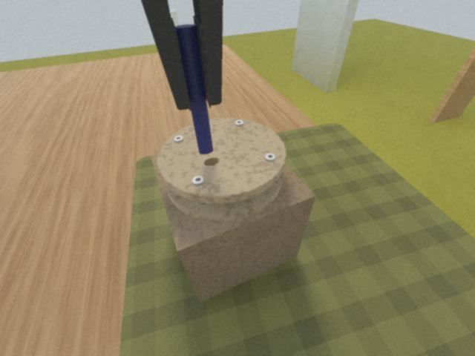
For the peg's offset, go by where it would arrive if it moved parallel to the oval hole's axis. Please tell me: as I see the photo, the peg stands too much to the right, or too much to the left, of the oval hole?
Too much to the left
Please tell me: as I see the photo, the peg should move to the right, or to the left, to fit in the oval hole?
To the right
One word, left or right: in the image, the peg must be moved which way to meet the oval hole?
right
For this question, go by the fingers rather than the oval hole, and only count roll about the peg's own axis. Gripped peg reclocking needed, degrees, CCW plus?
-10°
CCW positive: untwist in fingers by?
-10°
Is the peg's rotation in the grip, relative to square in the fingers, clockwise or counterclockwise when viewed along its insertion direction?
Counterclockwise
